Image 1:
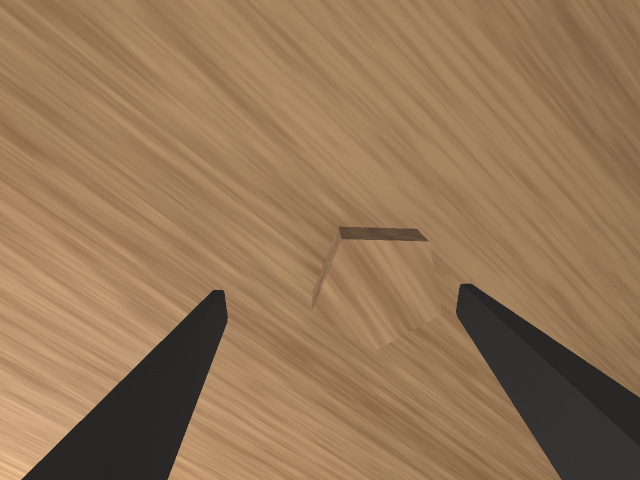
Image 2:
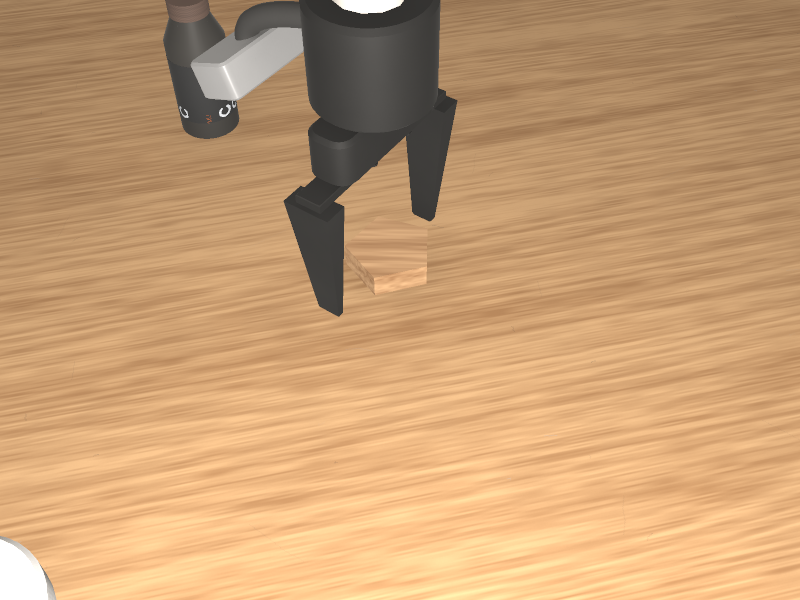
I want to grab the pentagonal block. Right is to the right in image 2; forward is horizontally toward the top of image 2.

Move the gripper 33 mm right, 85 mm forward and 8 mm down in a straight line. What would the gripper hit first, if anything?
The pentagonal block
